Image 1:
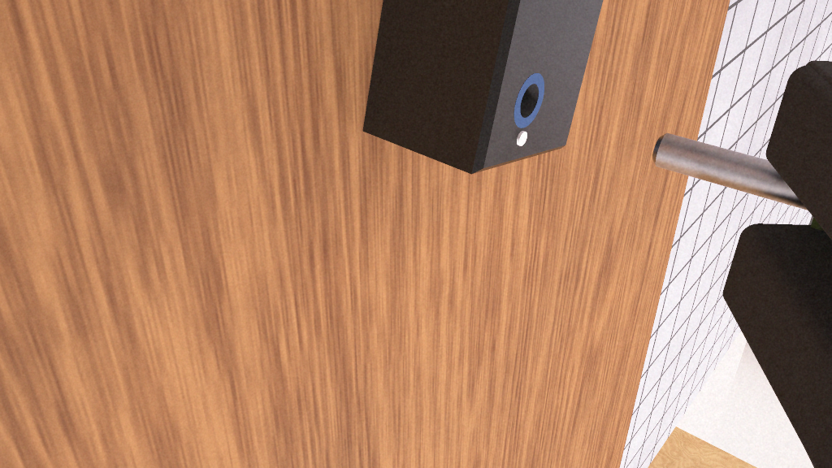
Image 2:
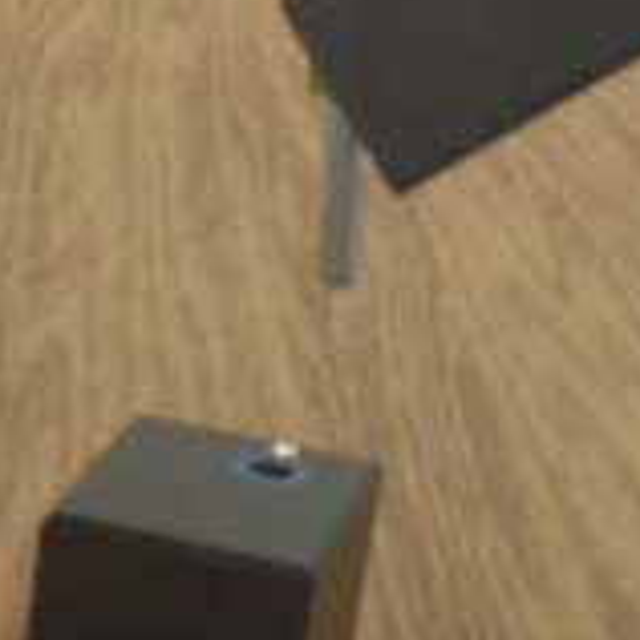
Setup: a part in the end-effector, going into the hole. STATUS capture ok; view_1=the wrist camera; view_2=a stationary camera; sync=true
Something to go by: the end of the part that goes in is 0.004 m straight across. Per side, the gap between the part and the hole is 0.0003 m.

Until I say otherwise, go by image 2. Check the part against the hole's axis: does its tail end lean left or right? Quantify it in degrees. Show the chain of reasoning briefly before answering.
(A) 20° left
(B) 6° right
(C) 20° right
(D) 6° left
Tip at (339, 285)
10 mm back along its center line: (344, 178)
If it were straight, that would be at (356, 179)
The difference has a component of 11.9 px left
At about 11.34 px/mm, that's 11.9 / 11.34 = 1.0 mm
Its tail end leans asin(1.0 / 10) = 6° that way, so its tip points right
Answer: D
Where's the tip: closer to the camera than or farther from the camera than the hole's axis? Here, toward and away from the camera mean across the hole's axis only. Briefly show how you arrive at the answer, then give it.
Image 2: tip at (339, 285), hole at (271, 470)
Image 1: tip at (656, 148), hole at (529, 100)
Let g be the gap along the axis, d the offset away from image 2's camera, and s the offset to the right in image 2
s ≈ 3.5 mm
In image 2 it looks 17.6 mm out along the axis: 0.93 g + 0.36 d = 17.6
In image 1 it looks 0.7 mm across the axis (down is positive): 0.92 d + 0.39 s = 0.7
Solving: g = 19.2 mm, d = -0.7 mm
Answer: closer
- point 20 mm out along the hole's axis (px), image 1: (674, 148)
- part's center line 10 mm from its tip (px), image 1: (745, 173)
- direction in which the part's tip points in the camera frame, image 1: [-0.85, -0.32, 0.43]
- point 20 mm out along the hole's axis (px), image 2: (302, 268)
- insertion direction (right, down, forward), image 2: [-0.08, 0.91, 0.40]
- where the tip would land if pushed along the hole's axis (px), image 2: (308, 478)
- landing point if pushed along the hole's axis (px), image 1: (515, 101)
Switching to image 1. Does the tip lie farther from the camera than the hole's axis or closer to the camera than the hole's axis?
closer
